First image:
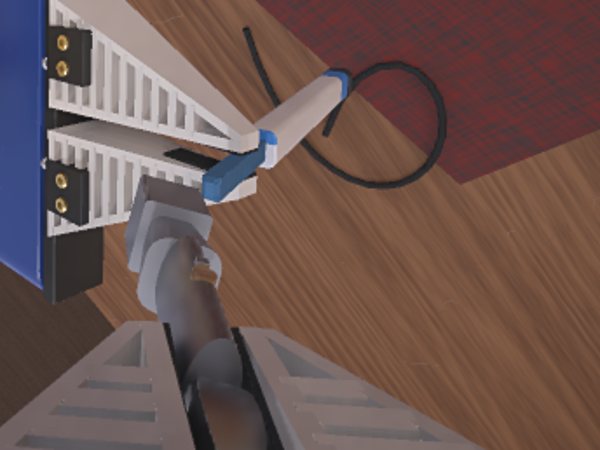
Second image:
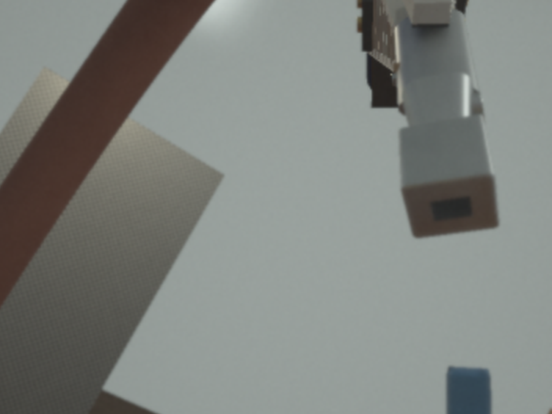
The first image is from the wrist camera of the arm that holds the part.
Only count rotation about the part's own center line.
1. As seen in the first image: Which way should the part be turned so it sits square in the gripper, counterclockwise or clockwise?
counterclockwise

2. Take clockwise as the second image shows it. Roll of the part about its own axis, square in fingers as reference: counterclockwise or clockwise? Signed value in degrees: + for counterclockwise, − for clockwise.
12.8
